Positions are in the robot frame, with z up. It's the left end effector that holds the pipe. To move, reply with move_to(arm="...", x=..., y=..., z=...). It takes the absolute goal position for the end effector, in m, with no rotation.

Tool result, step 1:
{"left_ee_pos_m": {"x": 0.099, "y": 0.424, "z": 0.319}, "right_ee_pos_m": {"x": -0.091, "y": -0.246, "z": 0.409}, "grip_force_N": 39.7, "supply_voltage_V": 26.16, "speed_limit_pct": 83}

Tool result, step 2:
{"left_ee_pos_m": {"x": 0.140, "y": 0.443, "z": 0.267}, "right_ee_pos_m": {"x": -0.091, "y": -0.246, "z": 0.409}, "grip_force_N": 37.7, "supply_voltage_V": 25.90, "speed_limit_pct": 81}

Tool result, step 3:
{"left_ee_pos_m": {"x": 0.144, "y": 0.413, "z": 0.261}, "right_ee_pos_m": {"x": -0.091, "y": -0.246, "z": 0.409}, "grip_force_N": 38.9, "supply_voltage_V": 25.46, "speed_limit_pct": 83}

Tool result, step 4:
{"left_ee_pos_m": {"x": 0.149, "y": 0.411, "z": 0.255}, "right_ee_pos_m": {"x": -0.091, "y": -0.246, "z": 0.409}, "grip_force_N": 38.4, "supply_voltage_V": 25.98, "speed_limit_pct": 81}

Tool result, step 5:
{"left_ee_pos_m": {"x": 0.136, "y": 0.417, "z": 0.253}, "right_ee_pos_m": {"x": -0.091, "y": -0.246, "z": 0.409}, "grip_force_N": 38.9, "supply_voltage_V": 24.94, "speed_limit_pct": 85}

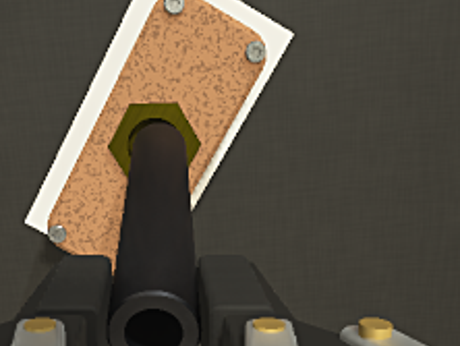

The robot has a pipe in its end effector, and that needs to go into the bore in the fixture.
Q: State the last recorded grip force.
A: 38.9 N

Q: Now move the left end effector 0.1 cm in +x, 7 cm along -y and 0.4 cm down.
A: move_to(arm="left", x=0.137, y=0.347, z=0.249)

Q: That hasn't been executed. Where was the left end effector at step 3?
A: {"x": 0.144, "y": 0.413, "z": 0.261}
